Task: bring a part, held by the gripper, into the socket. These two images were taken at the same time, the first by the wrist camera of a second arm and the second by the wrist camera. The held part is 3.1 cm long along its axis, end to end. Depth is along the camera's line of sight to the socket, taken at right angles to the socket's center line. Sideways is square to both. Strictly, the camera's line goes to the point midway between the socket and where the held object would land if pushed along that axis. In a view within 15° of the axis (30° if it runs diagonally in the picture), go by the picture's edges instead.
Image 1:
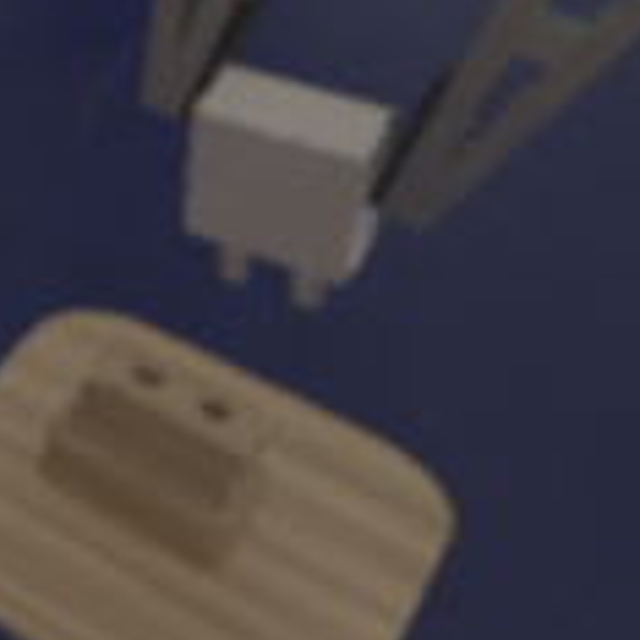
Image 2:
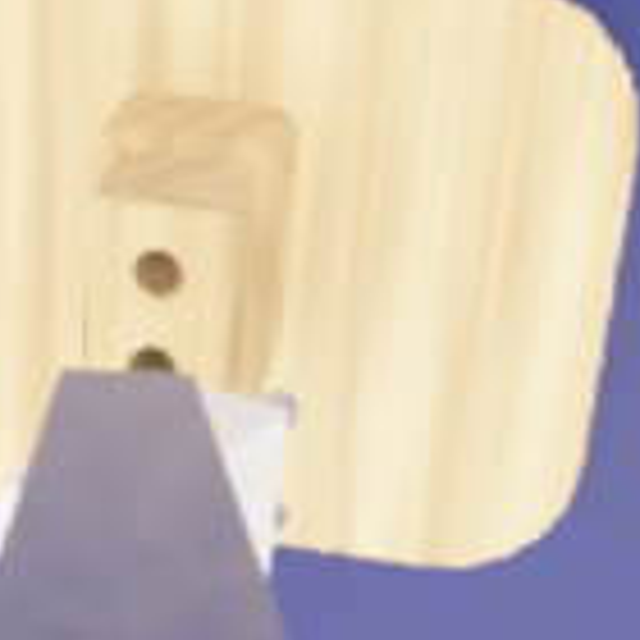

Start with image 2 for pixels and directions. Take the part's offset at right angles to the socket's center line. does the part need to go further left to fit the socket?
yes
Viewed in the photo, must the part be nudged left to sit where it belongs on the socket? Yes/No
Yes
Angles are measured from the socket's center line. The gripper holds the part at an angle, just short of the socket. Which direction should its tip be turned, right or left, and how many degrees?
Left, 17 degrees
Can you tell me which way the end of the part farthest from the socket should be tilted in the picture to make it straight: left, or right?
Right
